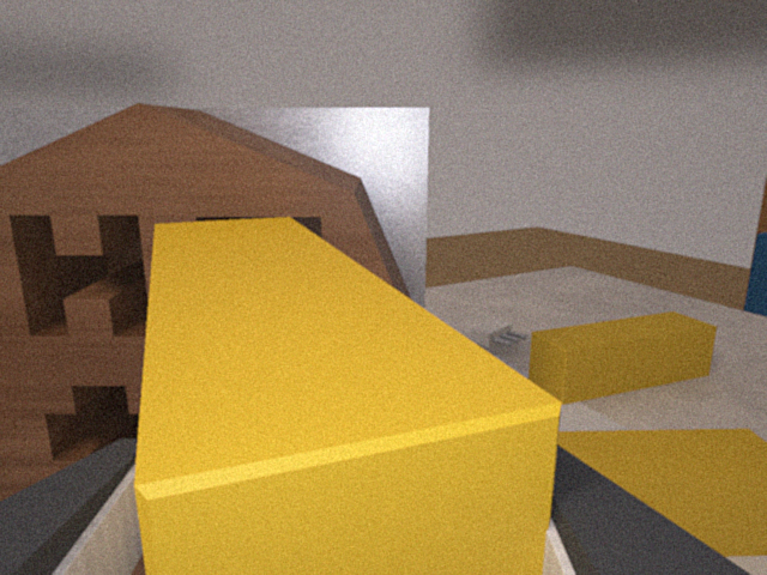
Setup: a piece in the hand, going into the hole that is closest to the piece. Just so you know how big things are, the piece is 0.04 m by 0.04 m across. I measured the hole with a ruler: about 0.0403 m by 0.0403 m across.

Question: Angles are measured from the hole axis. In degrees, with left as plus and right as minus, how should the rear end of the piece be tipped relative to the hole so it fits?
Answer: +21°
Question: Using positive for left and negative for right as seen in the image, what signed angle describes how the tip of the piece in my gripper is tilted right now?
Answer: 21°
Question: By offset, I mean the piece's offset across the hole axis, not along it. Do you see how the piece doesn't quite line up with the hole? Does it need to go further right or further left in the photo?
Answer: It needs to go further right.
